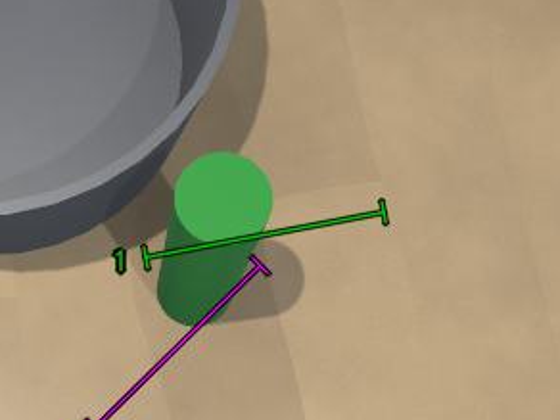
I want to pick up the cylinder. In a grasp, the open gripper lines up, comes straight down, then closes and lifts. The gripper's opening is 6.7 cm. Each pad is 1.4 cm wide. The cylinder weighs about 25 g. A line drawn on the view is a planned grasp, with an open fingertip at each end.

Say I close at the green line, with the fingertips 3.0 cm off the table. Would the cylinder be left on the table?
No
